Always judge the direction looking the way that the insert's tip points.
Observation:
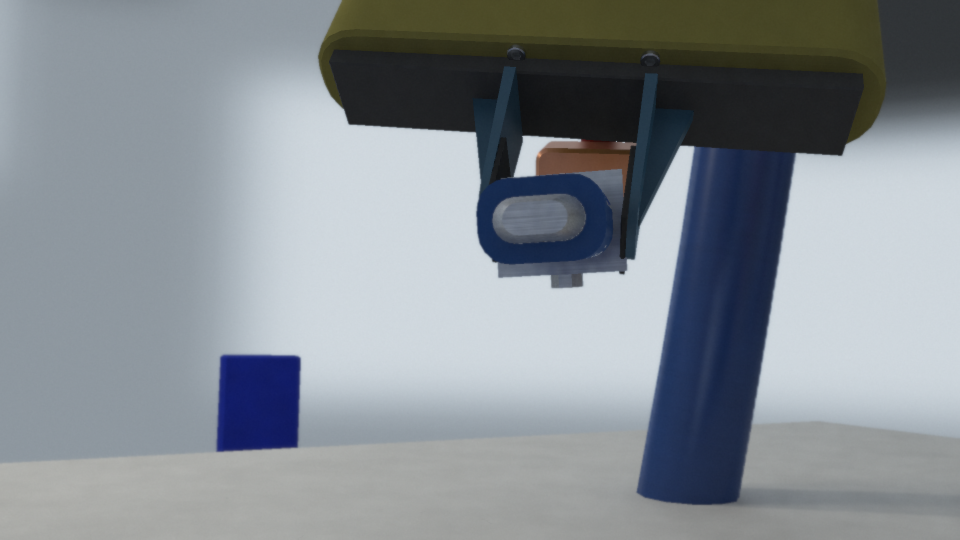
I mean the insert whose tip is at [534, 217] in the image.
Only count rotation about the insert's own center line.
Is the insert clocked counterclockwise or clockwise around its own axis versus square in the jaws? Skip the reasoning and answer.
clockwise

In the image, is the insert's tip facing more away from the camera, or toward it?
toward

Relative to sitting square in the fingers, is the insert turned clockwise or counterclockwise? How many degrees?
8° clockwise
